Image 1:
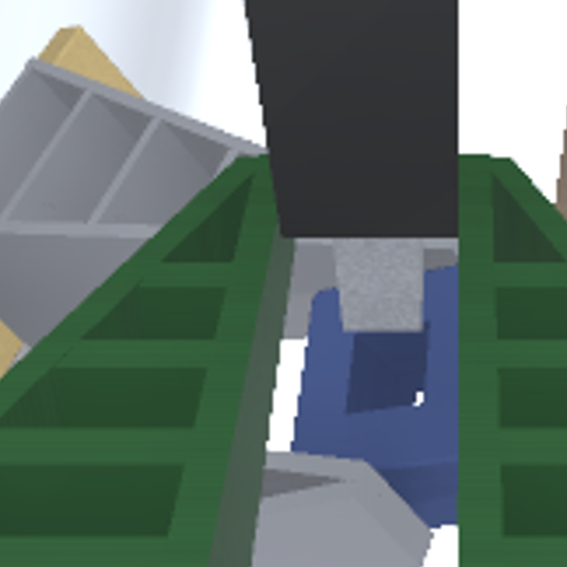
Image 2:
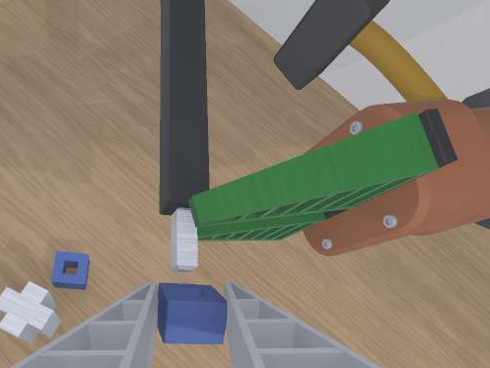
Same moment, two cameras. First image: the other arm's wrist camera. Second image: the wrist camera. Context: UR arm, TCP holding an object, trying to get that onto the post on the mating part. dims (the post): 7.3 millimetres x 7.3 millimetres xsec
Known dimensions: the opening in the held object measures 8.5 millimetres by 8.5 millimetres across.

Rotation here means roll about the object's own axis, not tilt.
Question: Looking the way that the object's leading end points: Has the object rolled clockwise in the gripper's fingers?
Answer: Yes
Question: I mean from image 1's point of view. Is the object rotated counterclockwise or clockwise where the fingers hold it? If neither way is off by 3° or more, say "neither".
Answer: Counterclockwise
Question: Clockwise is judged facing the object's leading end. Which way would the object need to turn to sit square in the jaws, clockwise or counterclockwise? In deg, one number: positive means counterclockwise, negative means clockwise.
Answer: -14
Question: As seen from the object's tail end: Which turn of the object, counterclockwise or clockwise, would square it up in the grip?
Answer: Counterclockwise
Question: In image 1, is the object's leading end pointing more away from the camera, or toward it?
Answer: Toward
